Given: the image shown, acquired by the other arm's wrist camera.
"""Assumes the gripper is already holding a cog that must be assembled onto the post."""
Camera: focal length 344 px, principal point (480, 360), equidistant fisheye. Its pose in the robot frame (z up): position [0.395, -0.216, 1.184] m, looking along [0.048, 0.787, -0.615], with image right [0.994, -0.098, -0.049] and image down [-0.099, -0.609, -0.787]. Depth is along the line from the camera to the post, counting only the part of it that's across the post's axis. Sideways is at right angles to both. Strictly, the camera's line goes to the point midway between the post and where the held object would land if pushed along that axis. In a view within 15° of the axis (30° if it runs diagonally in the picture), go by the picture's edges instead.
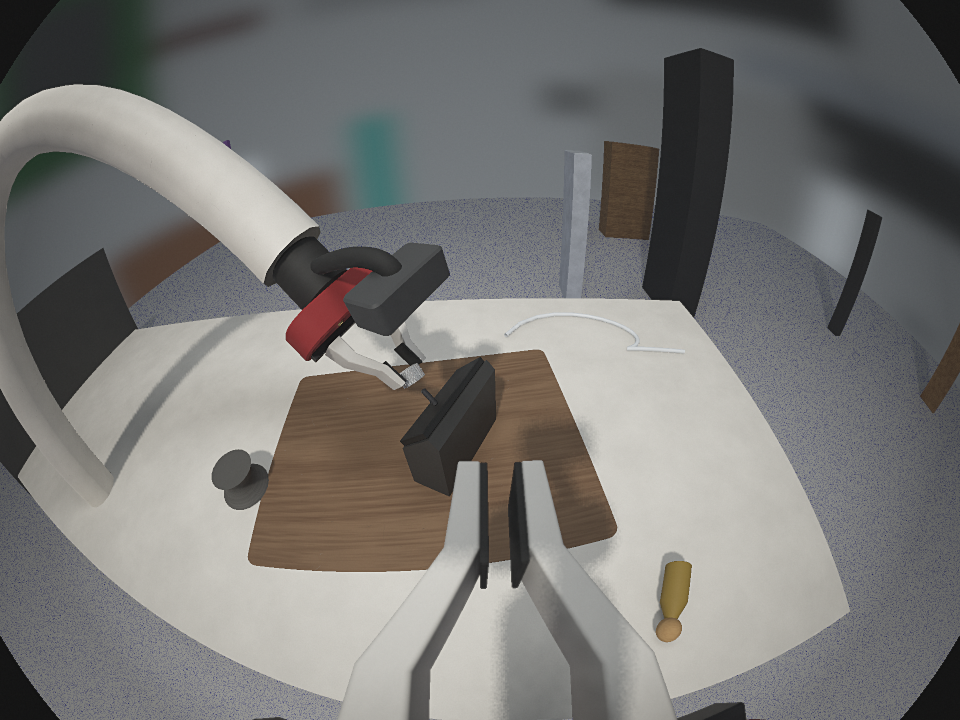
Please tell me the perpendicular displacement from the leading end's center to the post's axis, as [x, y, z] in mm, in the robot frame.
[-0.8, 3.9, -2.4]

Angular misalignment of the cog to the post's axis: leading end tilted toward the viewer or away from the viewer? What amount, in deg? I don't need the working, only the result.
1 degree toward

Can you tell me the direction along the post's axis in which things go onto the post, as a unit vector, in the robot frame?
[0.57, -0.34, -0.75]

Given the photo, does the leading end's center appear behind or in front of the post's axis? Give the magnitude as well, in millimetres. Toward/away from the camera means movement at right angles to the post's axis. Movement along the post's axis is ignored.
Can't tell exactly from this view: somewhere between 13.0 mm in front and 8.0 mm behind. A closer look or another angle would help.

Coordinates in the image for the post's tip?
(422, 389)

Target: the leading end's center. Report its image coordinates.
(414, 381)

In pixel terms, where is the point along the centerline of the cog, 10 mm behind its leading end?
(407, 371)

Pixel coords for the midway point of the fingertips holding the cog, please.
(409, 374)

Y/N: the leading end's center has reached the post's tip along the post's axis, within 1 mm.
No

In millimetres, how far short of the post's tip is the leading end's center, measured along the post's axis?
10.8 mm

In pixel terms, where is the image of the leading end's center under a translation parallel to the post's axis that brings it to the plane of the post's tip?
(423, 390)
